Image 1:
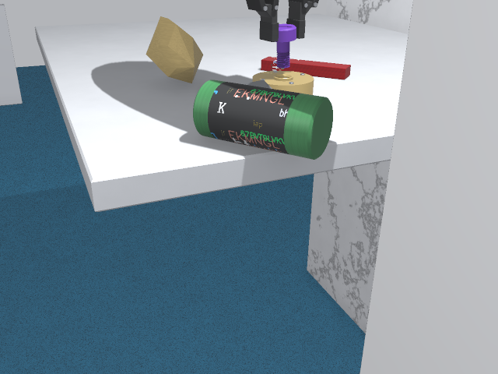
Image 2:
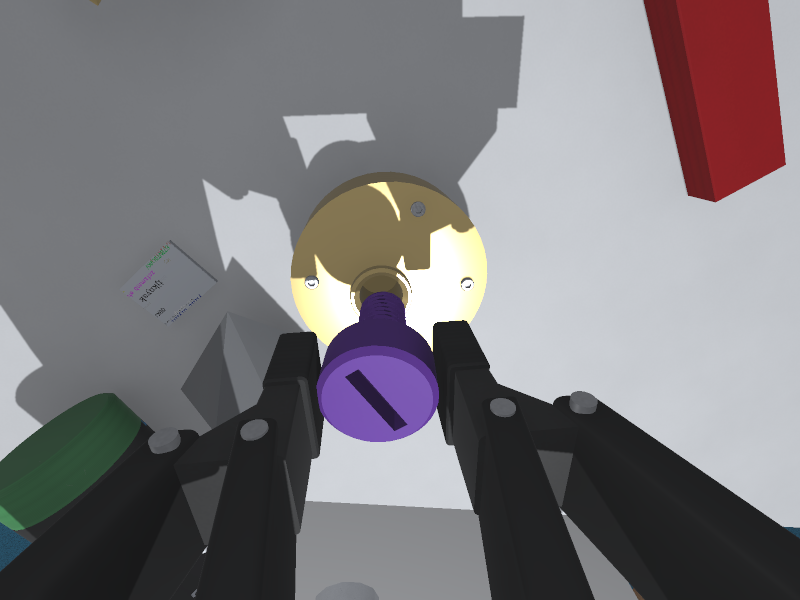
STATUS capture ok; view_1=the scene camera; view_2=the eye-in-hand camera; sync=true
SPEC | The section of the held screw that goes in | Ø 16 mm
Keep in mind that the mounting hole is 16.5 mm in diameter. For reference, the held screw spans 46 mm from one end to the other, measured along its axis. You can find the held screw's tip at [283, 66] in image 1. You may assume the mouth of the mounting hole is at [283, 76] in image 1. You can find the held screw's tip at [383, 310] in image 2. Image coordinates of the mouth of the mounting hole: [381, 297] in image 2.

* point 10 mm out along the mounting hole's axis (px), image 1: [283, 67]
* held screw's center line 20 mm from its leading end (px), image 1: [283, 49]
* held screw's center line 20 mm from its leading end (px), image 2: [381, 342]
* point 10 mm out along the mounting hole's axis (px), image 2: [382, 309]
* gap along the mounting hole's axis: 11.4 mm
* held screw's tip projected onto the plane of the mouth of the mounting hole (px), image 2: [381, 297]
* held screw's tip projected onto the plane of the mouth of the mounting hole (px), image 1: [282, 76]

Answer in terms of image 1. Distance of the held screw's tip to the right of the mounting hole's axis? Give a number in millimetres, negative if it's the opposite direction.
-0.2

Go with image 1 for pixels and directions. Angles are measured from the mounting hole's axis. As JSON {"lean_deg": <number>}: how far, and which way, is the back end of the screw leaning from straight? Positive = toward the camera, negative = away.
{"lean_deg": 4.1}

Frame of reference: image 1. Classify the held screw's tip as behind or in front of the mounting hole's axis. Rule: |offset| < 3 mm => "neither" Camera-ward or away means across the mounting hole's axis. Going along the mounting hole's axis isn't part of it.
neither

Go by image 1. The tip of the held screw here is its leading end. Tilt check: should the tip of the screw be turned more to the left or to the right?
left

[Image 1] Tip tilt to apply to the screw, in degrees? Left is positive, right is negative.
+2.8°

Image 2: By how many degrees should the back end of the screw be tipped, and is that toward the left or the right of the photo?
4.9°, toward the right.
